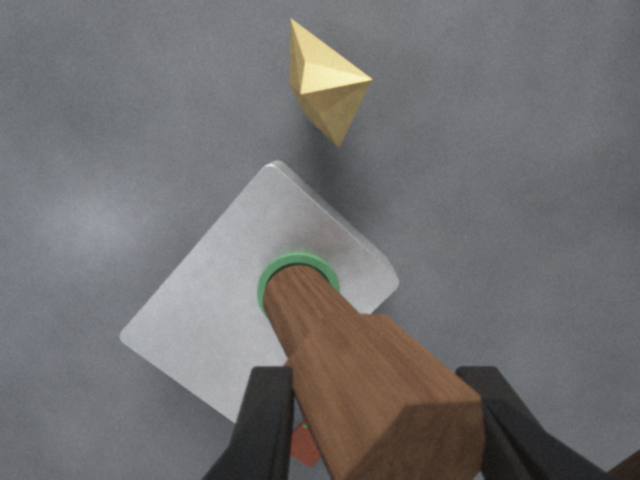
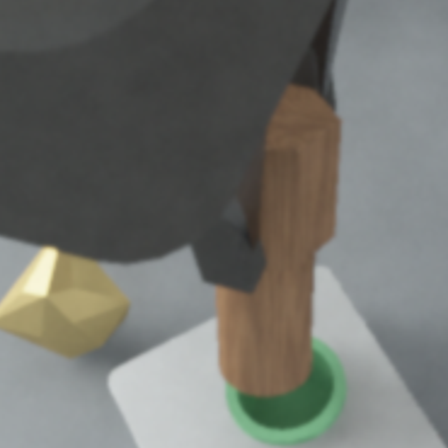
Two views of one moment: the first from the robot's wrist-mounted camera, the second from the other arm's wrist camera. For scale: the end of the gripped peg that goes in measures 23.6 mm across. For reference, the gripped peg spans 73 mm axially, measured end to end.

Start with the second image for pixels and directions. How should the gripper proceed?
Swing the gripped peg's back end 13° left and 17° closer to the camera, pivoting on its tip. Move the gripped peg 3.2 mm right and 1.9 mm closer to the camera. Then push it straight in.

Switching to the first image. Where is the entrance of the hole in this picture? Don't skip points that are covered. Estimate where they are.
(298, 294)

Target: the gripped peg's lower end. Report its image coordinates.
(295, 297)

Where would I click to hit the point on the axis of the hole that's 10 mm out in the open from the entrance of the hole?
(296, 306)

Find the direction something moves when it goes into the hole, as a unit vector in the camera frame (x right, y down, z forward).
[0.00, -0.27, 0.96]

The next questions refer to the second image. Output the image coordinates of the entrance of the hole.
(284, 385)

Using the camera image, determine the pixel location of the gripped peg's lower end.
(264, 363)

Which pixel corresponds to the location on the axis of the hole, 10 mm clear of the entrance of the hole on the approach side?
(279, 367)

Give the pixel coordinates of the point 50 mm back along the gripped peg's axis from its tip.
(265, 199)

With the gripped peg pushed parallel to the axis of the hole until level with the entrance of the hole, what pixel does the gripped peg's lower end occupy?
(271, 382)

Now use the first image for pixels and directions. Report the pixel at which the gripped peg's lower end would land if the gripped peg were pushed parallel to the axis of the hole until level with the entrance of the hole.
(297, 285)

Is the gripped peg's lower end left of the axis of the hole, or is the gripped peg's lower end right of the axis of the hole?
left

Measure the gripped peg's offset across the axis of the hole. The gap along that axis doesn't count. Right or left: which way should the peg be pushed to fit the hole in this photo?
It should be pushed to the right.

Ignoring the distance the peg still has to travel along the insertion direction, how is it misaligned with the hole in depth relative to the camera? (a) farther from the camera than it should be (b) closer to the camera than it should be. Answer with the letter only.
b
